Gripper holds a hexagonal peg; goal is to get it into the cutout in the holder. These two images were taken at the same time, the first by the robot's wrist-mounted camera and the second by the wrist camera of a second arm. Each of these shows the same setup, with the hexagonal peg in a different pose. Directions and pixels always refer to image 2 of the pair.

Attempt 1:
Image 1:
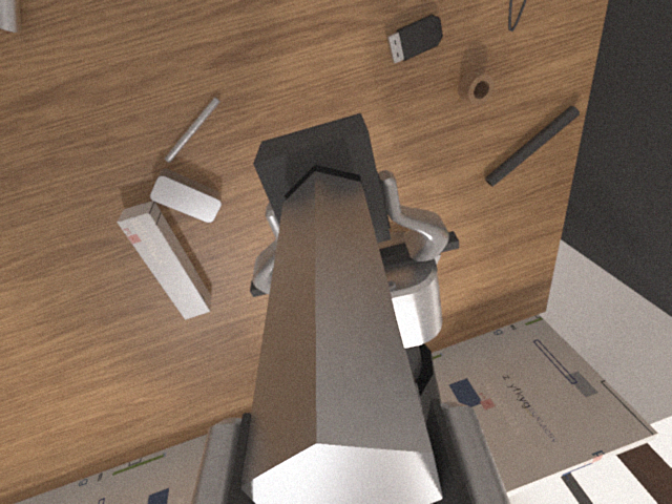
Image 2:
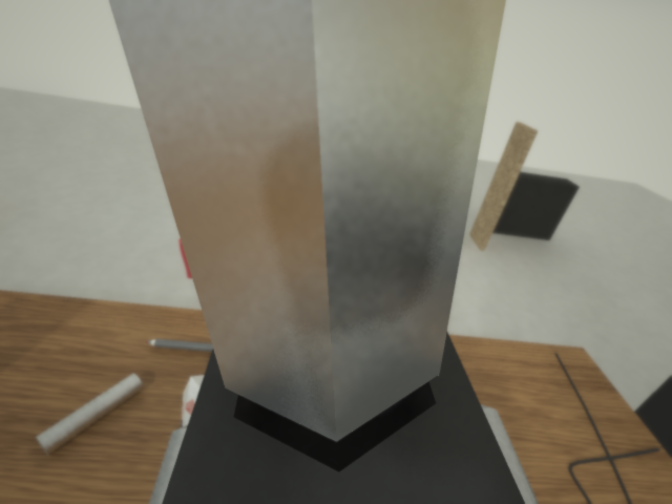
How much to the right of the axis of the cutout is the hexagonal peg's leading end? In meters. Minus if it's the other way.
0.000

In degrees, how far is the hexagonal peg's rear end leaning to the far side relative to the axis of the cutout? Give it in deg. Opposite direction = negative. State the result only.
0.4

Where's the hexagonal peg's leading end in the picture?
(330, 336)

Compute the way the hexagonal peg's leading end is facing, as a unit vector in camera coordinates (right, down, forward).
[0.03, 0.85, 0.52]

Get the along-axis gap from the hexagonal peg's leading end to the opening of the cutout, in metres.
0.006 m

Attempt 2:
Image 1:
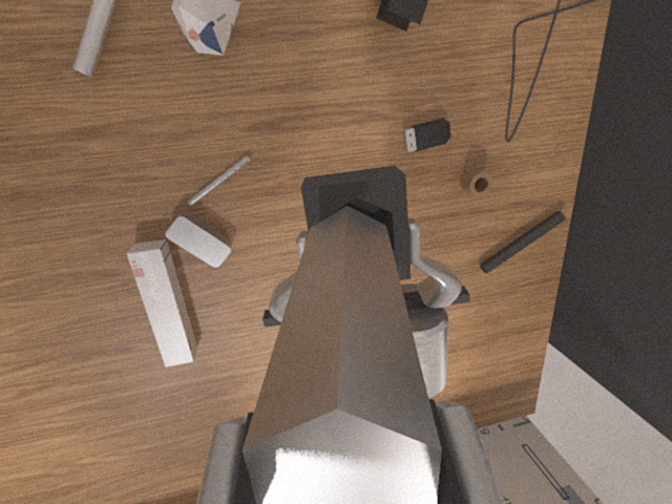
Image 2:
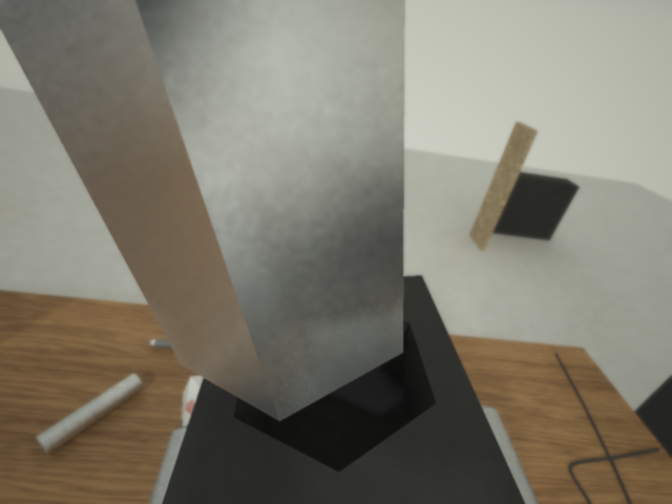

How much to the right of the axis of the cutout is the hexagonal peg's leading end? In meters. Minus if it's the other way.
-0.005

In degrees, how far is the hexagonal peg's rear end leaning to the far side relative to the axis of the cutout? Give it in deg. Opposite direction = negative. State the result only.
-1.7

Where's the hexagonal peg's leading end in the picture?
(296, 312)

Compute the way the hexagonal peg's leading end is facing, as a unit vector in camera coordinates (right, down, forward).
[0.10, 0.83, 0.55]

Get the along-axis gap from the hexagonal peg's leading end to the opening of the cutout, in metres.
0.012 m
